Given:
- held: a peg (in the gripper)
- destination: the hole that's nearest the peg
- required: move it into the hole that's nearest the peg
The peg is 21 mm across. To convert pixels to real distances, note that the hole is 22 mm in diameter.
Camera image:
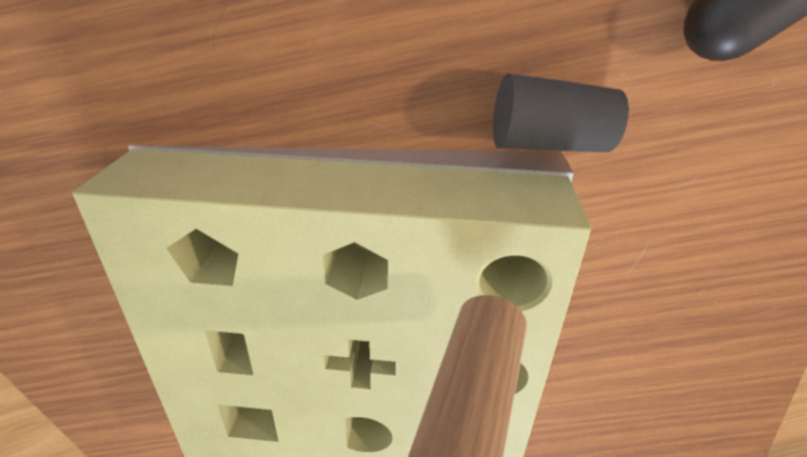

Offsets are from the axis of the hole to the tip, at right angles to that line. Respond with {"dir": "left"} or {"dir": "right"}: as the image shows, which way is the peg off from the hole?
{"dir": "left"}
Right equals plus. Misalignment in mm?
-7.9 mm
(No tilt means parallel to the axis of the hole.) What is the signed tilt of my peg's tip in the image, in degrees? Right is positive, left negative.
14°
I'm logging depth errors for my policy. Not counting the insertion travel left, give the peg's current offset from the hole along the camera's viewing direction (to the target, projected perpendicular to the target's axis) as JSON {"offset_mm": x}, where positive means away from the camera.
{"offset_mm": 2.9}
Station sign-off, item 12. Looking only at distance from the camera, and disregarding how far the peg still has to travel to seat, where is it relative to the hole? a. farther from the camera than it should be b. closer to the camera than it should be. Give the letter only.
a
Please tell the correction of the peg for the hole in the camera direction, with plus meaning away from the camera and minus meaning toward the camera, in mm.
-2.9 mm
